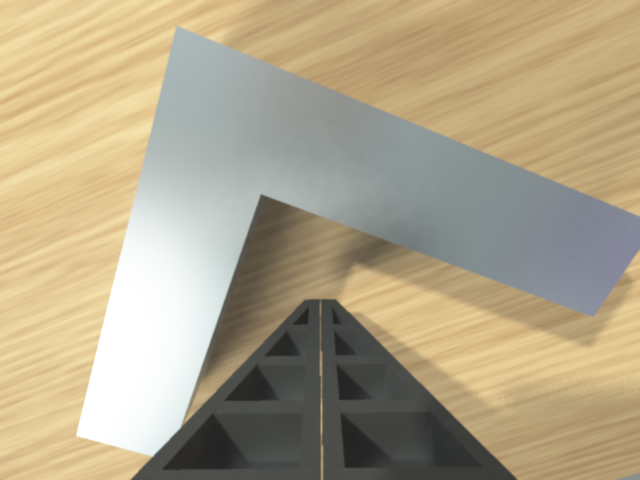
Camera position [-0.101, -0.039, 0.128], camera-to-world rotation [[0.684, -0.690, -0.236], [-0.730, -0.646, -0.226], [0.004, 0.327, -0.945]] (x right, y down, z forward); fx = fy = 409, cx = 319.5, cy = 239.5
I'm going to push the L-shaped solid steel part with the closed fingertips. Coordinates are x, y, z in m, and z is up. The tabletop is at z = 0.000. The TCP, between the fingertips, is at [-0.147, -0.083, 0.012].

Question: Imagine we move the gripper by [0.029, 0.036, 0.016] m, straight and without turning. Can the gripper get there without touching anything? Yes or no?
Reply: No

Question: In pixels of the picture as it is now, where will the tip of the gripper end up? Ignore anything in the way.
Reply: [294, 172]

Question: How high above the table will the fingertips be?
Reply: 0.028 m
